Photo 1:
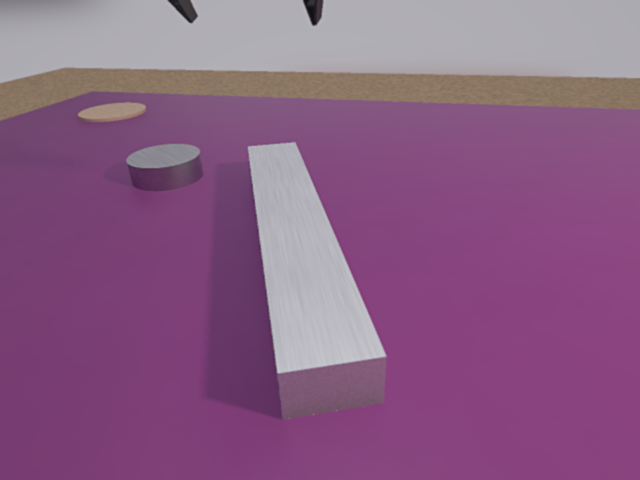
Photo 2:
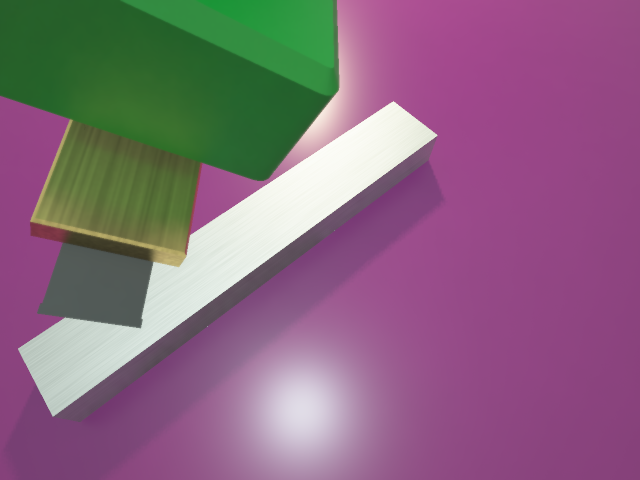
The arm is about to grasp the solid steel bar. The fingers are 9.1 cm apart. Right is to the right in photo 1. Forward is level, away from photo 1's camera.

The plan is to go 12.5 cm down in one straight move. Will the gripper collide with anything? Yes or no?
Yes
